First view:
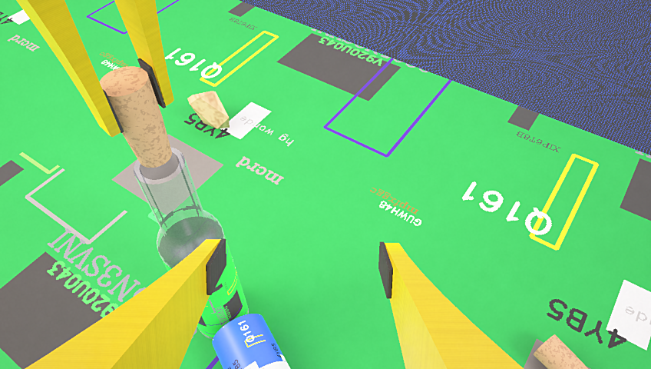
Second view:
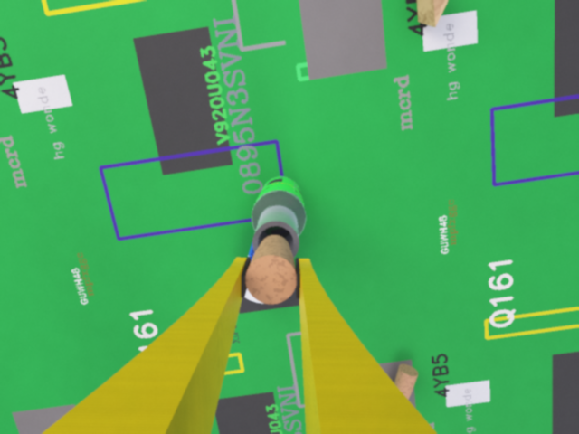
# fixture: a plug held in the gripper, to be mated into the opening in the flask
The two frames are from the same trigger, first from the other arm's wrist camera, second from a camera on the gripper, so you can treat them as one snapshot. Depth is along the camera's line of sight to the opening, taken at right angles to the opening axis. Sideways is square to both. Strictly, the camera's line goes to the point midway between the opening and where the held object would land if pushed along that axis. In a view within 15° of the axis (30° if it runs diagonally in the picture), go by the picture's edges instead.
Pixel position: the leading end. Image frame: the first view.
(155, 155)
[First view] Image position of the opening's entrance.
(159, 164)
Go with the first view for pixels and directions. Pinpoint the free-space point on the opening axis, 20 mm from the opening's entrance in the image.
(145, 130)
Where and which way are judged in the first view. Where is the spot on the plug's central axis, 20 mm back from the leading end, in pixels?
(139, 119)
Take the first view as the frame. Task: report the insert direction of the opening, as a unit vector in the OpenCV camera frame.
[0.03, 0.64, 0.77]
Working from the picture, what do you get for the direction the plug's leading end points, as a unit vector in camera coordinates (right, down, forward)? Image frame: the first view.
[0.05, 0.66, 0.75]
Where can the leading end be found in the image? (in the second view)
(274, 249)
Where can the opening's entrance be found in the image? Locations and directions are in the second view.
(275, 243)
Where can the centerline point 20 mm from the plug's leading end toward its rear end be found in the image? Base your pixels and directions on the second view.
(273, 263)
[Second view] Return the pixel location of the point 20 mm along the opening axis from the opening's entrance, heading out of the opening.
(274, 257)
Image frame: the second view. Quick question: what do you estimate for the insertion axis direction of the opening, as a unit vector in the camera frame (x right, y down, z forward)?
[-0.01, -0.21, 0.98]
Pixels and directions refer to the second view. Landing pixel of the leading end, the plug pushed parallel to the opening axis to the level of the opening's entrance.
(275, 245)
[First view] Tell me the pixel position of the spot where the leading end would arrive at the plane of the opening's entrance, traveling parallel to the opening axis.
(159, 166)
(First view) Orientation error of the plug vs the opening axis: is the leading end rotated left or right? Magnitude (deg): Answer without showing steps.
0°
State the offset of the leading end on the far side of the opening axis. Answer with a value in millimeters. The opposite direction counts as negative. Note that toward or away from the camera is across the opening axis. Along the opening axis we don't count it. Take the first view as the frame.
-1
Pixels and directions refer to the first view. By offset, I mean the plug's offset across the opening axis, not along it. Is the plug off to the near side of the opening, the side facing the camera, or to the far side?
near
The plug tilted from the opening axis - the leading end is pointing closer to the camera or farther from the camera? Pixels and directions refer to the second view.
farther
